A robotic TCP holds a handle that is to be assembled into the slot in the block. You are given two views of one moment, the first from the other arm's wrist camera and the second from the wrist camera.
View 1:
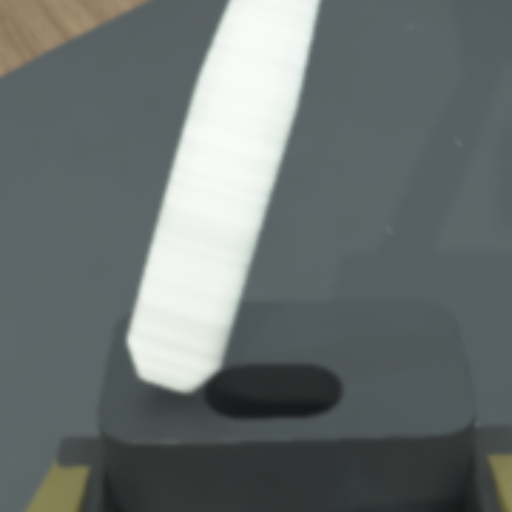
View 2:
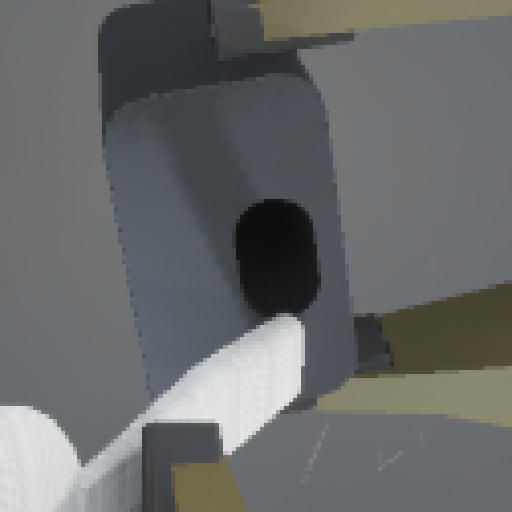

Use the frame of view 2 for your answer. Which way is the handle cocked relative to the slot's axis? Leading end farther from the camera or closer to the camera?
Farther
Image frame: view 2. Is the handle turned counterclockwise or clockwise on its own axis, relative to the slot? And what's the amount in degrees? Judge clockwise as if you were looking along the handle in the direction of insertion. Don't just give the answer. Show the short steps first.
Across its leading end, its midline runs from (288, 379) to (292, 327)
Matched to the slot, that would run from (293, 379) to (287, 327)
So it's rolled about 10° clockwise
=> Clockwise, 10 deg
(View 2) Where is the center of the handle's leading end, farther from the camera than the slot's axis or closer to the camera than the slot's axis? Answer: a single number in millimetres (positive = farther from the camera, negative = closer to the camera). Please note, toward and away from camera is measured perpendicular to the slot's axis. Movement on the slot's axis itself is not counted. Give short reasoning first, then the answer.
View 2: leading end at (290, 353), slot at (277, 259)
View 1: leading end at (166, 381), slot at (273, 390)
Let g be the gap along the axis, d the offset away from view 2's camera, and s the offset to the right in view 2
s ≈ -2.3 mm
In view 2 it looks 13.2 mm out along the axis: 0.41 g + 0.91 d + 0.01 s = 13.2
In view 1 it looks 1.6 mm out along the axis: 0.77 g - 0.08 d - 0.63 s = 1.6
Solving: g = 1.6 mm, d = 13.8 mm
=> 13.8
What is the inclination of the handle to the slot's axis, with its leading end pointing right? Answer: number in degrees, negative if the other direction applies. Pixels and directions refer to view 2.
17
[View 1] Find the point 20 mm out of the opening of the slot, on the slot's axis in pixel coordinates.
(268, 259)
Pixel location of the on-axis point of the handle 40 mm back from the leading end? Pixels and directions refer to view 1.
(251, 79)
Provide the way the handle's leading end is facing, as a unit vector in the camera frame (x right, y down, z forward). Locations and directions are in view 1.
[-0.29, 0.92, 0.26]
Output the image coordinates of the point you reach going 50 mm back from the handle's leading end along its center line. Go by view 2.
(170, 440)
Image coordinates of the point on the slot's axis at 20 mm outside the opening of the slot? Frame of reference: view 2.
(298, 321)
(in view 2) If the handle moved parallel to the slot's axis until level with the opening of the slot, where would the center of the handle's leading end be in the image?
(288, 348)
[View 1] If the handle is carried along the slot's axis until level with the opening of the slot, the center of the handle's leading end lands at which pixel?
(167, 392)
